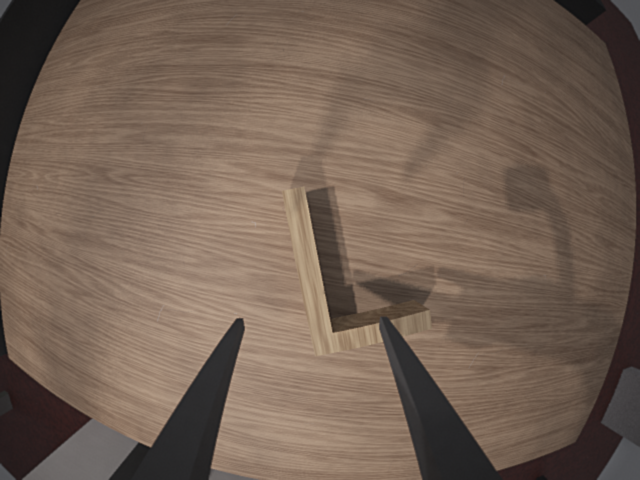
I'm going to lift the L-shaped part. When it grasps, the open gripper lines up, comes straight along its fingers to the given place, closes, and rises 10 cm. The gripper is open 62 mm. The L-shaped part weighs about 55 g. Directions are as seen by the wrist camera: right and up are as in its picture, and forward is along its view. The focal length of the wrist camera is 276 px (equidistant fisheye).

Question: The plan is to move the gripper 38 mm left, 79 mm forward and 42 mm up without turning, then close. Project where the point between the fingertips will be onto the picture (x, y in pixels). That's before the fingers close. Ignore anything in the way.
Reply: [262, 234]

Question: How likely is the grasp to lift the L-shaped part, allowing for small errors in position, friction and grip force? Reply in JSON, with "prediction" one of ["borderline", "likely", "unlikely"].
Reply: {"prediction": "unlikely"}
